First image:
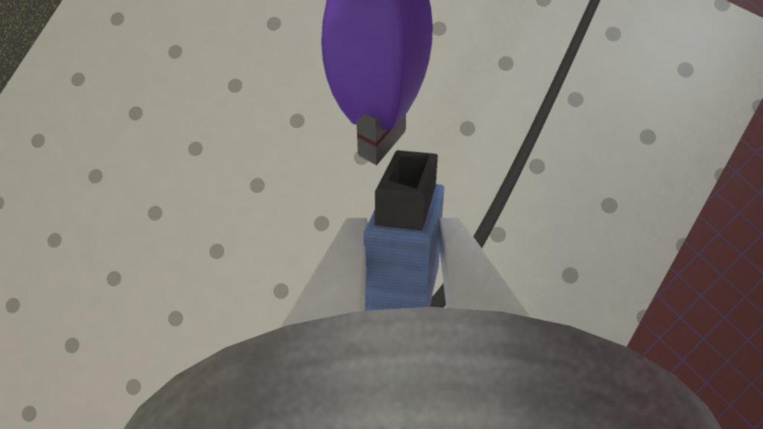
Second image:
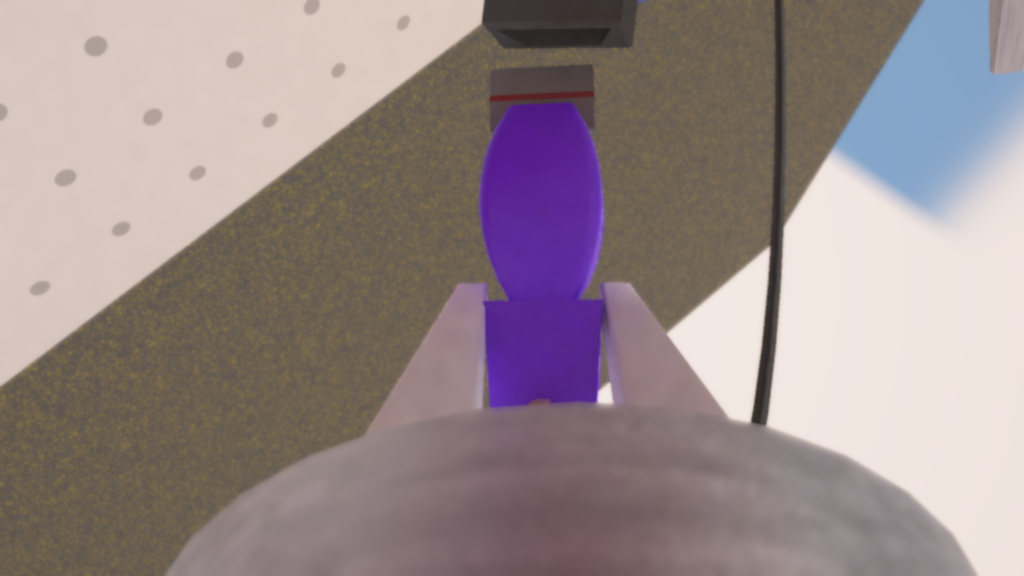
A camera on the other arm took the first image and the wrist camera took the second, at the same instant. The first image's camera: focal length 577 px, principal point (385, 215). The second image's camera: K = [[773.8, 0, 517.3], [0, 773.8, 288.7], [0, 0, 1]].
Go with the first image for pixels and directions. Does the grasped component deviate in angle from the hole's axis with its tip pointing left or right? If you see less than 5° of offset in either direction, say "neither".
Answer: neither

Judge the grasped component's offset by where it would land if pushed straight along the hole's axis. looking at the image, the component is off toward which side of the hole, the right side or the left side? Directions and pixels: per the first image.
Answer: the left side

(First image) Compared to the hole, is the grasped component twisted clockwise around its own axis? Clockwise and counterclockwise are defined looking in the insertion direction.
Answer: yes

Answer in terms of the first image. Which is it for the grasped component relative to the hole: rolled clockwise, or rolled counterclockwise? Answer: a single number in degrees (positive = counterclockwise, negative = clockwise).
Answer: -11

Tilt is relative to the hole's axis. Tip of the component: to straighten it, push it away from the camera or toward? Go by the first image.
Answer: Toward

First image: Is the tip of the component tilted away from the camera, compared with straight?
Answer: Yes

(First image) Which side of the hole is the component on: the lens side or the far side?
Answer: the far side

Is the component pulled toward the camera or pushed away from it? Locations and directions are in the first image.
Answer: pushed
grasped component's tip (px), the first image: (380, 146)
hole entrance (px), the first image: (408, 169)
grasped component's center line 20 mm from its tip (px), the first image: (378, 33)
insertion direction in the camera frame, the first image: [-0.02, 0.88, 0.47]
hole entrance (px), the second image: (557, 37)
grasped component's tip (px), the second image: (543, 72)
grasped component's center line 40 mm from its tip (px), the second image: (545, 366)
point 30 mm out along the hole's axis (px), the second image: (530, 268)
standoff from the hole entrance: 2.5 mm
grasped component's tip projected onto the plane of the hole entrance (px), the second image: (545, 54)
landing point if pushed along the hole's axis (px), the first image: (380, 159)
